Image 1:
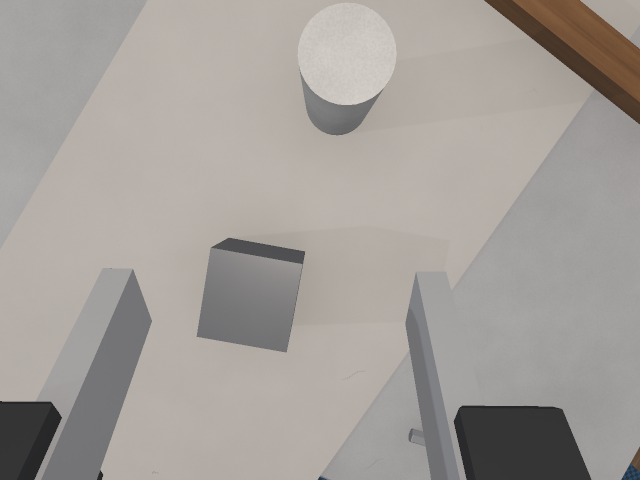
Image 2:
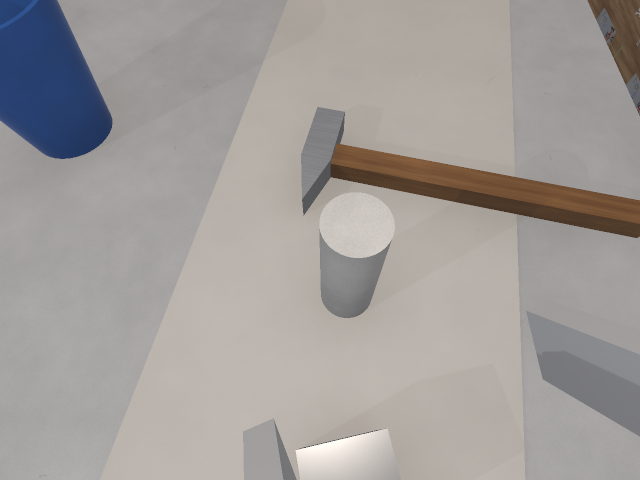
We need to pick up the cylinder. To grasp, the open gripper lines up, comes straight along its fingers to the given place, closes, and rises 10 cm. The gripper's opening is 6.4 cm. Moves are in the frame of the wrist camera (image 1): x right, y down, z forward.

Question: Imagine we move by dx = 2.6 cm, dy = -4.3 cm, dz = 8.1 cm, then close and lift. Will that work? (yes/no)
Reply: no

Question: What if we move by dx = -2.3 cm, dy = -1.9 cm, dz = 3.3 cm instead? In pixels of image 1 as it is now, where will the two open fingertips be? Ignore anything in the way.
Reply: (109, 219) and (314, 221)

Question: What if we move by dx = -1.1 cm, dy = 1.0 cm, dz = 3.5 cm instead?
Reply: (151, 311) and (352, 313)

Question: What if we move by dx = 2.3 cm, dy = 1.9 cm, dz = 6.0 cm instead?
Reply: (267, 323) and (440, 325)

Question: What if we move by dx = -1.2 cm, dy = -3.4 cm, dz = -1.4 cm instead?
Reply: (64, 140) and (366, 143)
